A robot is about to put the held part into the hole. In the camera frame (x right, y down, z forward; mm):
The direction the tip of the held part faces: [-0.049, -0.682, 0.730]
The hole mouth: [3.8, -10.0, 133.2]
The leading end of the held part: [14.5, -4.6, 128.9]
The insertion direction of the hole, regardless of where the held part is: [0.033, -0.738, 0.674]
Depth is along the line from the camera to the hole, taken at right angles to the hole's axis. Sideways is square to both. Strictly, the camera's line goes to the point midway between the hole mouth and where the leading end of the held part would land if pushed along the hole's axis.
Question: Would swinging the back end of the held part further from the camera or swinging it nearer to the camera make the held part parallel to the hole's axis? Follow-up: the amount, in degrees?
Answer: further, 4°
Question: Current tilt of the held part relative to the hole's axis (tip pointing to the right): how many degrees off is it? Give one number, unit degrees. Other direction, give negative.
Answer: -5
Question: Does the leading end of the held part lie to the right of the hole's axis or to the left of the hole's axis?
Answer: right
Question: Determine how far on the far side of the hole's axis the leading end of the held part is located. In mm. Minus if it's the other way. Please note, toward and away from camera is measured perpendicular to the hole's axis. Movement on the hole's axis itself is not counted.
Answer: 1
